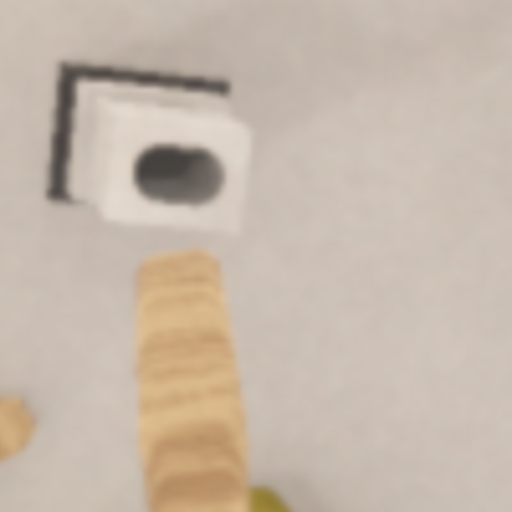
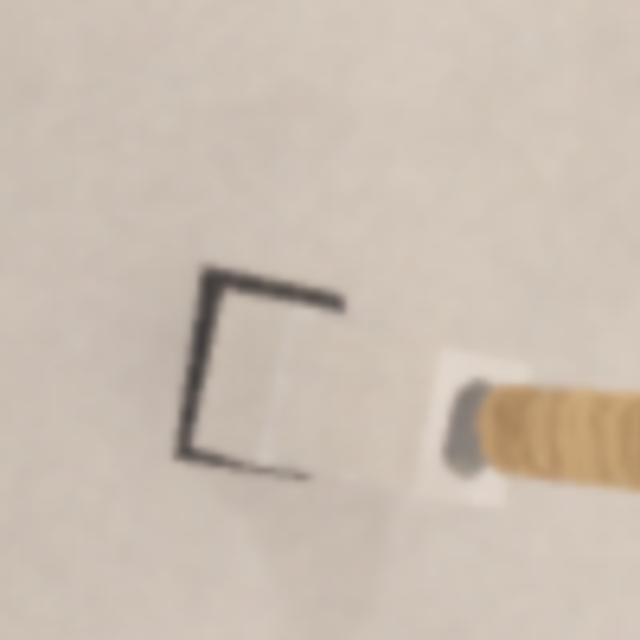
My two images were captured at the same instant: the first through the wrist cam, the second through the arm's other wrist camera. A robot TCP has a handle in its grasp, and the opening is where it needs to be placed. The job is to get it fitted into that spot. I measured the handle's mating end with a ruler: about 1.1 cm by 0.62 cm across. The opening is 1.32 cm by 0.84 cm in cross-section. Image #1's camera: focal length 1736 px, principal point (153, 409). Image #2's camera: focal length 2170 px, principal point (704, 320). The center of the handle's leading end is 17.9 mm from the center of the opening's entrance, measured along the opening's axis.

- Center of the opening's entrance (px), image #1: (178, 175)
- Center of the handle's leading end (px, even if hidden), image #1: (177, 265)
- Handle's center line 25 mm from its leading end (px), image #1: (183, 325)
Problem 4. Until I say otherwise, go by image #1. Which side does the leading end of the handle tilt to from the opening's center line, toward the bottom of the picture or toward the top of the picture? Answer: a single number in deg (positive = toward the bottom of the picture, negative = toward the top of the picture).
-8
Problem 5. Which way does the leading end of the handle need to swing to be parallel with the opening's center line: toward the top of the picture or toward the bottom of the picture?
Down
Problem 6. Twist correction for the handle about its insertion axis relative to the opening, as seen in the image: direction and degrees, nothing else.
clockwise 15°
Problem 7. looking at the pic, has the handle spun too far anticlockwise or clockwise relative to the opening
anticlockwise
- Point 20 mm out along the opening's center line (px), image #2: (565, 451)
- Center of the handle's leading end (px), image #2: (491, 428)
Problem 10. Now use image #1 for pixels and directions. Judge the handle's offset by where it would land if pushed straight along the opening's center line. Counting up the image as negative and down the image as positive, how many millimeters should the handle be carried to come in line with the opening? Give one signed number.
-10.0 mm
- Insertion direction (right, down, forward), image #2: [-0.65, -0.10, 0.75]
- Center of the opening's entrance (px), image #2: (473, 428)
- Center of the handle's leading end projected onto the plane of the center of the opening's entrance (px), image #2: (410, 409)
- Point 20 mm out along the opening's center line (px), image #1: (197, 191)
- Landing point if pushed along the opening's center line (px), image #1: (163, 246)
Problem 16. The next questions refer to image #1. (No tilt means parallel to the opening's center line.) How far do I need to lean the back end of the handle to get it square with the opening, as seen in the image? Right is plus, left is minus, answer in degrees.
5°
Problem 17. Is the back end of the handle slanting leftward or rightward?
It slants leftward.
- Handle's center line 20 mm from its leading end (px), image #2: (575, 436)
